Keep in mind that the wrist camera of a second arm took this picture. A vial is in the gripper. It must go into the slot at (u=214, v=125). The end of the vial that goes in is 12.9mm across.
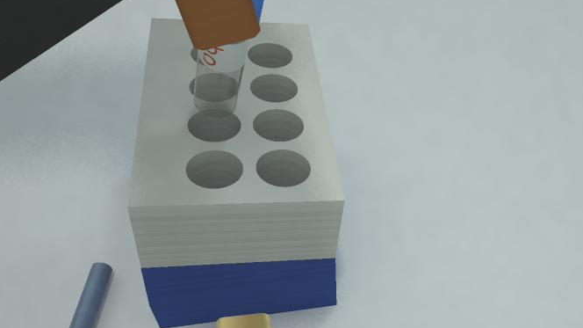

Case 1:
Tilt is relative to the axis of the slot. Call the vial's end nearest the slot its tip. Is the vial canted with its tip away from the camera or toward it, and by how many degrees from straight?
Tip away from the camera, 14°

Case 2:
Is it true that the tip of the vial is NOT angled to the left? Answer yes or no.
no

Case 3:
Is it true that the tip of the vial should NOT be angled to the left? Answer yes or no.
yes

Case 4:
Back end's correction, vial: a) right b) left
b

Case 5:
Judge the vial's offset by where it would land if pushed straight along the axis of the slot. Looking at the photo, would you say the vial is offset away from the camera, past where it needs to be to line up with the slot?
Yes
